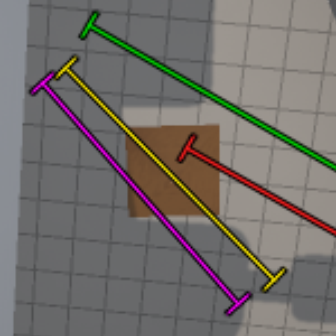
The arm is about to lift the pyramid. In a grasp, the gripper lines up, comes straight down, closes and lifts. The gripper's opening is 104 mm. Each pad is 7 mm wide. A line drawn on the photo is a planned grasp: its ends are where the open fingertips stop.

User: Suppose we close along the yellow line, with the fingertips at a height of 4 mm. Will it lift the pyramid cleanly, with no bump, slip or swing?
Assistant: No.
